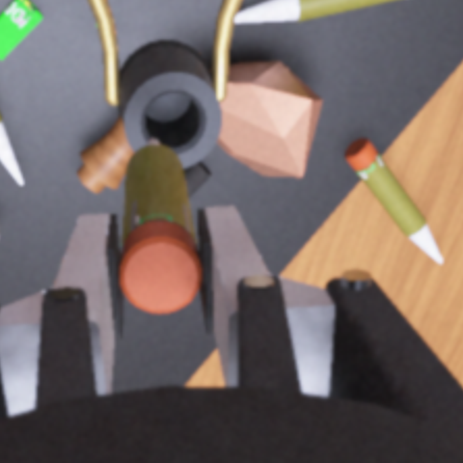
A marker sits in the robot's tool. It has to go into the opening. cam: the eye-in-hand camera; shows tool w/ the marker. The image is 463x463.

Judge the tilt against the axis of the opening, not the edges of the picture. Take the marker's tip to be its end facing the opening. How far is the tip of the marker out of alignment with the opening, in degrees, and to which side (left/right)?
2 degrees, right

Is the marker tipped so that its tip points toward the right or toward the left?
Its tip points toward the right.

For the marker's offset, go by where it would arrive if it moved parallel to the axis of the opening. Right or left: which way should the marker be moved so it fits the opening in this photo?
right

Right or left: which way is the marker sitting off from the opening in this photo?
left

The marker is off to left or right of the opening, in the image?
Left

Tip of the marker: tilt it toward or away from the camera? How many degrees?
Toward, 11°

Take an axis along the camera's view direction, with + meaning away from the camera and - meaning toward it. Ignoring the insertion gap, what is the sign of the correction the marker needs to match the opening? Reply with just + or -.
+
